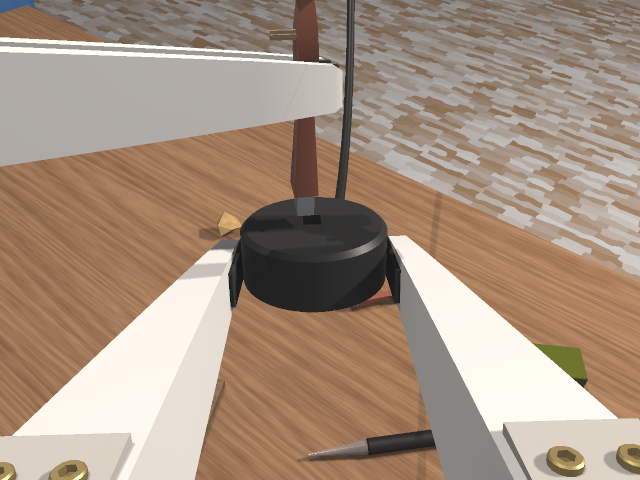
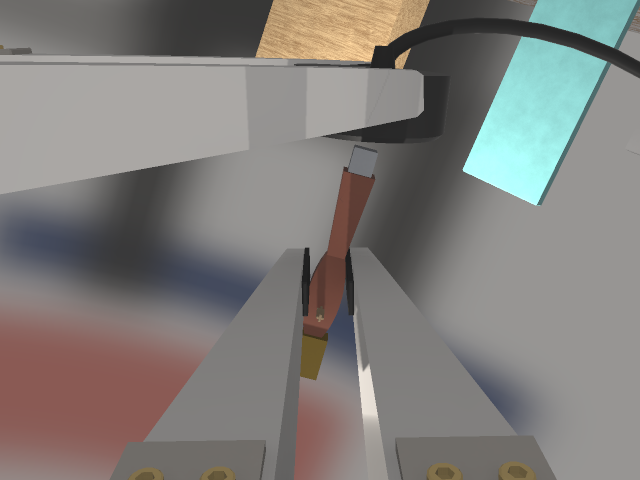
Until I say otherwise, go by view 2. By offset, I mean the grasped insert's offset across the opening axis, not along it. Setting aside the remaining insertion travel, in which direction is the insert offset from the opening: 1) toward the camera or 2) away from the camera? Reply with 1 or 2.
1

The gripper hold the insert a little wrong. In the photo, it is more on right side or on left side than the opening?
Left side

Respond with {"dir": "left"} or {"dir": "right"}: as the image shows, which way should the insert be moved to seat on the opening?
{"dir": "right"}

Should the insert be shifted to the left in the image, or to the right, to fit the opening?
It should be shifted to the right.

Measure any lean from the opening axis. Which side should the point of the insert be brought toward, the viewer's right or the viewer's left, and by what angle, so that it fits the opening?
The viewer's left, 11°

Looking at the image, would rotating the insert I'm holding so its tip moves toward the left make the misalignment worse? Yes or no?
No
